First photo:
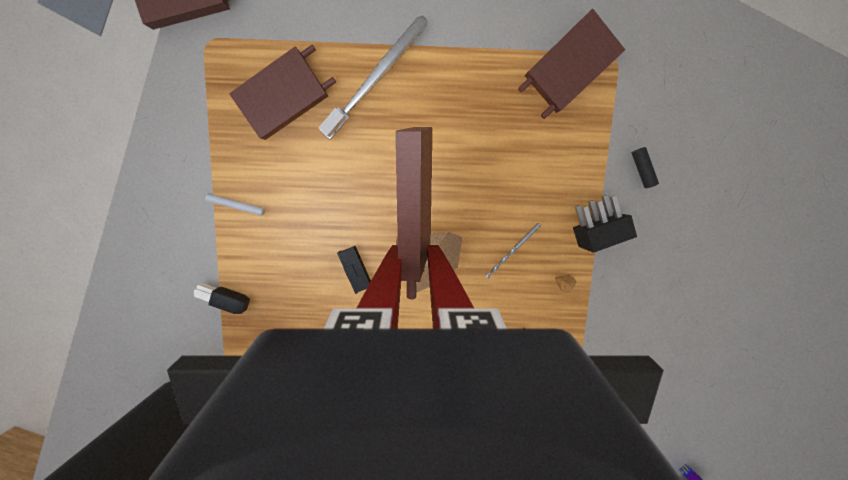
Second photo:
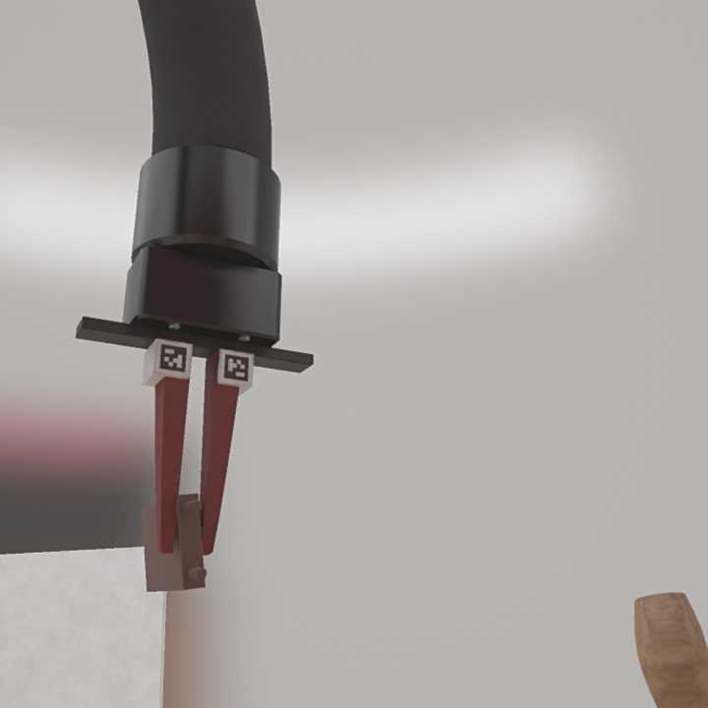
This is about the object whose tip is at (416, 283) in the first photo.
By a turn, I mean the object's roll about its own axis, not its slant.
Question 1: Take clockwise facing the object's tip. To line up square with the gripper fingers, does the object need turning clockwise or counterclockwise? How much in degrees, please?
clockwise, 9°
